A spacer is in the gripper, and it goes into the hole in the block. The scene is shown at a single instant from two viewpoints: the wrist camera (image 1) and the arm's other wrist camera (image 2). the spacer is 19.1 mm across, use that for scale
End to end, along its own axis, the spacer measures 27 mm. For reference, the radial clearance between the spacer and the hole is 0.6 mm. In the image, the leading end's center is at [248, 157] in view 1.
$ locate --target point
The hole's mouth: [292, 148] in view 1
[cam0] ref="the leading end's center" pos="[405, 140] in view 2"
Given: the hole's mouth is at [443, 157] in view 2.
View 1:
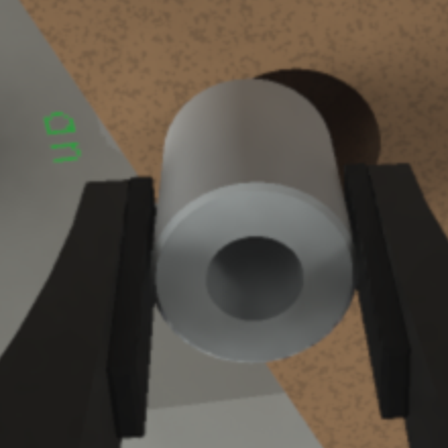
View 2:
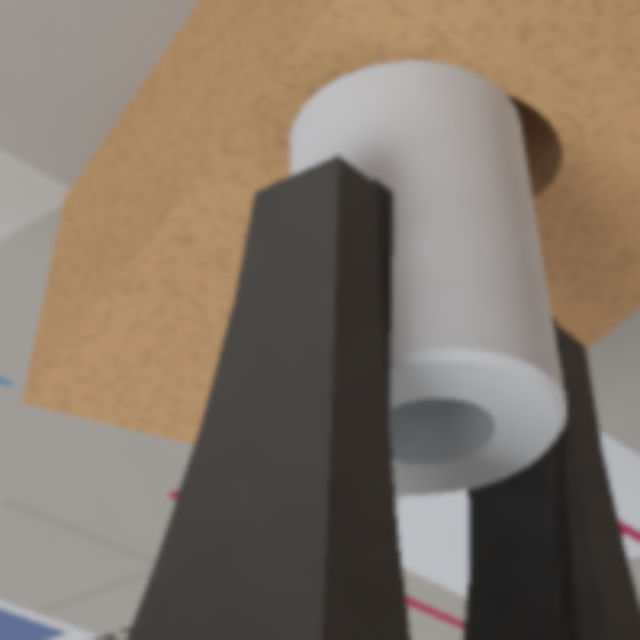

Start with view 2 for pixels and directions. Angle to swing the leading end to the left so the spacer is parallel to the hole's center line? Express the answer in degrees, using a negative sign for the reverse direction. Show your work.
Leading end at [405, 140]
20 mm back along its center line: [424, 349]
If it were straight, that would be at [402, 358]
The difference has a component of 21.7 px to the right
At about 13.62 px/mm, that's 21.7 / 13.62 = 1.6 mm
Its back end leans asin(1.6 / 20) = 5° that way, so its leading end points to the left
Answer: -5

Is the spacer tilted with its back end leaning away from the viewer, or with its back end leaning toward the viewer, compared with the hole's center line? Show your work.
Leading end at [405, 140]
20 mm back along its center line: [424, 349]
If it were straight, that would be at [402, 358]
The difference has a component of 8.2 px toward the viewer
At about 6.78 px/mm, that's 8.2 / 6.78 = 1.2 mm
Its back end leans asin(1.2 / 20) = 3° that way, so its leading end points away from the viewer
Answer: toward

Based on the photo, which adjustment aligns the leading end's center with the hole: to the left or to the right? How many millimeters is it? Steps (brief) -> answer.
Leading end at [405, 140], hole at [443, 157]
Gap along the axis ≈ 1.1 mm
Pushed straight in, it lands at [406, 129]
Its miss has a component of 37.7 px to the left
Scale that way ≈ 11.81 px/mm
Offset = 37.7 / 11.81 = 3.2 mm
Answer: right, 3.2 mm

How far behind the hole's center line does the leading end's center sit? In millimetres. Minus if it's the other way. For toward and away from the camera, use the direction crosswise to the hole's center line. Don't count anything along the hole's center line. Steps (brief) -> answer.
View 2: leading end at [405, 140], hole at [443, 157]
View 1: leading end at [248, 157], hole at [292, 148]
Let g be the gap along the axis, d the offset away from view 2's camera, and s the offset to the right in view 2
s ≈ -3.2 mm
In view 2 it looks -1.5 mm out along the axis: 0.81 g + 0.59 d + 0.01 s = -1.5
In view 1 it looks -5.1 mm across the axis (right is positive): 0.76 d + 0.65 s = -5.1
Solving: g = 1.1 mm, d = -4.0 mm
Answer: -4.0

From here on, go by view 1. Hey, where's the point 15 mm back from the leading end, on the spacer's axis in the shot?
[251, 219]

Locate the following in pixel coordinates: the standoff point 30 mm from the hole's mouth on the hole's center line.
[313, 312]

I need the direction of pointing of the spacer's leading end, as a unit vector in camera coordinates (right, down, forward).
[-0.08, -0.40, 0.91]

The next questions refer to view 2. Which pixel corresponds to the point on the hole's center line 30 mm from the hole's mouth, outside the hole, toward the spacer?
[446, 499]

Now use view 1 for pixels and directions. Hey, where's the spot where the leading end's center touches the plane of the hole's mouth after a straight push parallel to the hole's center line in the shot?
[248, 152]

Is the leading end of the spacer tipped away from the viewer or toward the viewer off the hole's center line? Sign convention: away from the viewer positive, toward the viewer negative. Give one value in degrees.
6

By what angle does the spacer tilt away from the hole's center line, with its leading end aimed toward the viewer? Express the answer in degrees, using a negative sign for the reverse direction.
-6
